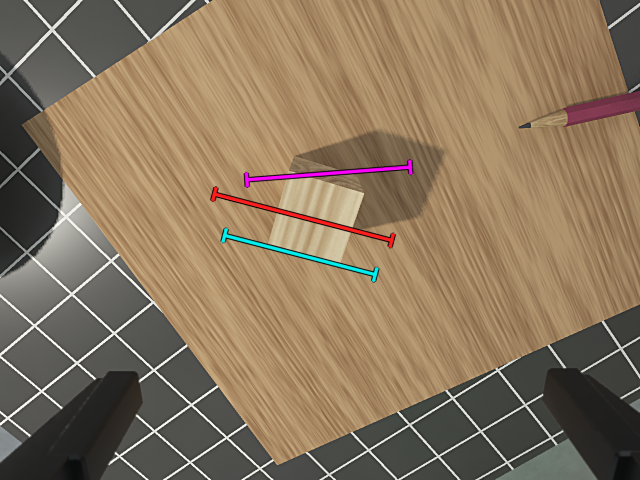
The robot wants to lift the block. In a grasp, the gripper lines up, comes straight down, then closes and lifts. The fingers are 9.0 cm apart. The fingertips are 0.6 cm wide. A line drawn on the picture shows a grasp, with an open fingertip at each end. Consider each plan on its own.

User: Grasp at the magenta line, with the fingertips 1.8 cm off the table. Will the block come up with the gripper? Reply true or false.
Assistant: false

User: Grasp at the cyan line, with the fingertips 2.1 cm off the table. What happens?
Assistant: The fingers miss it, and close on air.

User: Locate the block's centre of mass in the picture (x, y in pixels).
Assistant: (315, 206)
